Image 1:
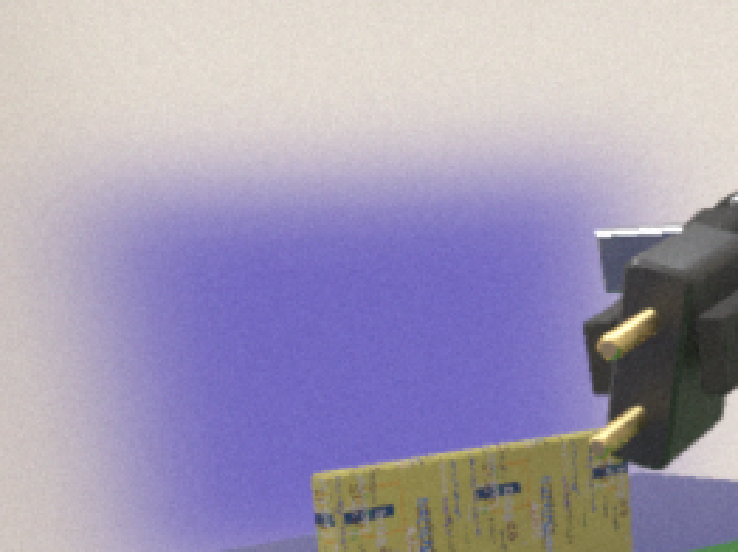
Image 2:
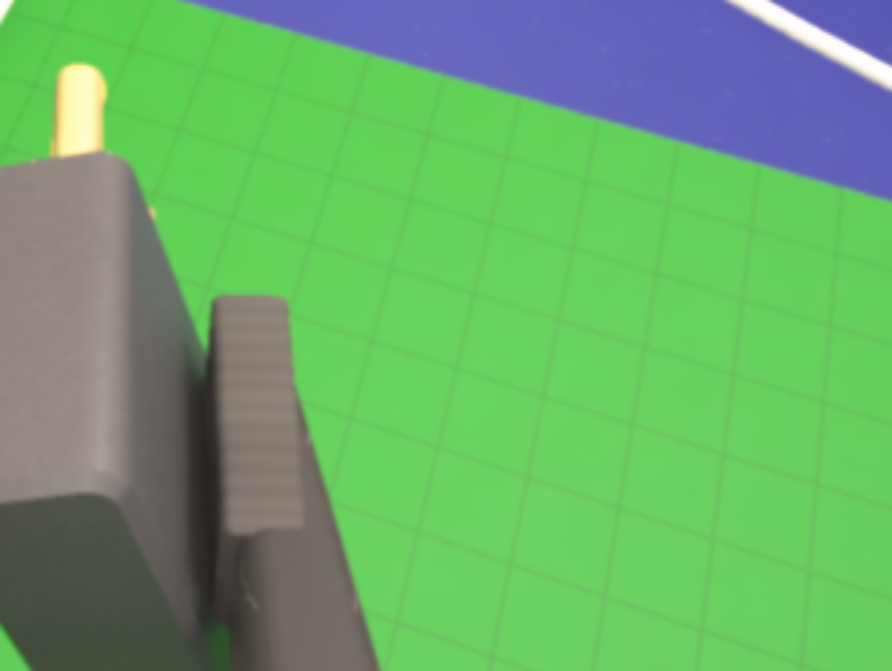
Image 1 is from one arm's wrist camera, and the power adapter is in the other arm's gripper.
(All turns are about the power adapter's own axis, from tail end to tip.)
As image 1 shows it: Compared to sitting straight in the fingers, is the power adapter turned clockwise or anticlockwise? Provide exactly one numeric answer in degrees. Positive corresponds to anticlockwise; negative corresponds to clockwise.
-16
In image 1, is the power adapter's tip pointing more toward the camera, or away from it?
toward
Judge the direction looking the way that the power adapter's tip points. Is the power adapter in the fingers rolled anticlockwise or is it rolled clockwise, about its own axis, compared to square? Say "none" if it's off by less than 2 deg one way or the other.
anticlockwise
